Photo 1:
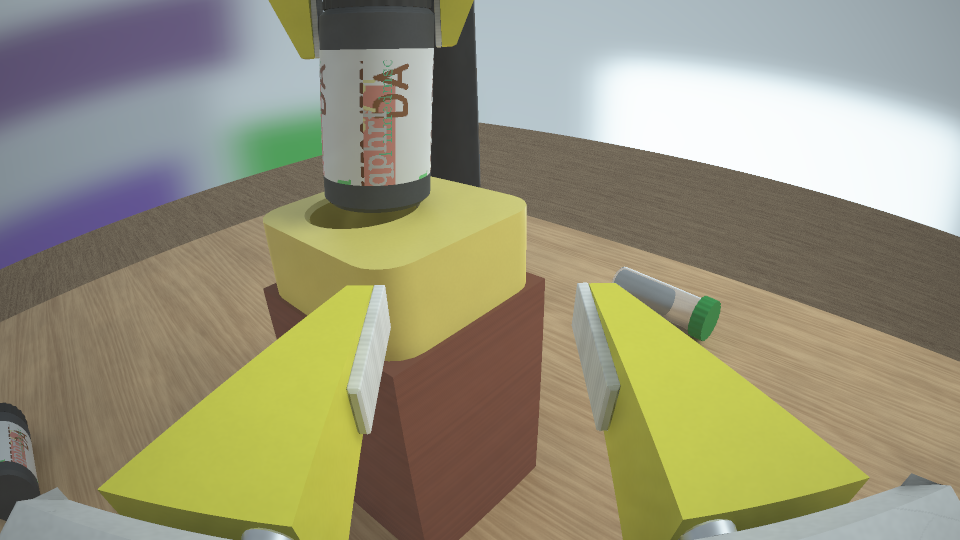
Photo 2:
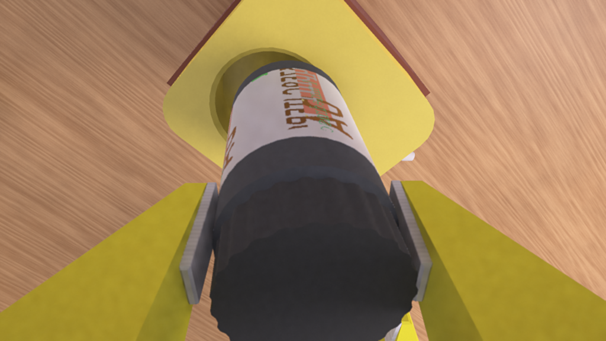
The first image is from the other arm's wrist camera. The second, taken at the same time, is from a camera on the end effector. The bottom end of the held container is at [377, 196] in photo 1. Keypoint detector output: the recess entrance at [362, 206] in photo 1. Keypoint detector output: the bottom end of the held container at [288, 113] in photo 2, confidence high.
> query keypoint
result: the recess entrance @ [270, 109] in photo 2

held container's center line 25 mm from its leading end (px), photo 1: [376, 127]
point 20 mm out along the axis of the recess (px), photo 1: [355, 152]
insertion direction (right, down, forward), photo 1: [0.03, 0.89, 0.46]
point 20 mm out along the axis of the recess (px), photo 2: [267, 136]
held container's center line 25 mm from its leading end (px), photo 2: [293, 150]
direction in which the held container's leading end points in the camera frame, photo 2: [-0.09, -0.54, 0.84]
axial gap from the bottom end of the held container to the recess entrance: 3.3 mm
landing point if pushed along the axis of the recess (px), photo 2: [288, 109]
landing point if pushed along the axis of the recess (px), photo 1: [378, 205]

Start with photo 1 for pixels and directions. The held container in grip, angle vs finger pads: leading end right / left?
left

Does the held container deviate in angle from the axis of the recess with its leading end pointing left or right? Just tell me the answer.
left

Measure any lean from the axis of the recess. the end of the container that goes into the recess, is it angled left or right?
left

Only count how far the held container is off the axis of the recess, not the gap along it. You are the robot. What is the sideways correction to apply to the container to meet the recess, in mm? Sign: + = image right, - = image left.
-5.9 mm

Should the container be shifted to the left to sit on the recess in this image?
Yes

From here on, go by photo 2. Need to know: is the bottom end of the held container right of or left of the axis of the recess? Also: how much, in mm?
right, 6.0 mm
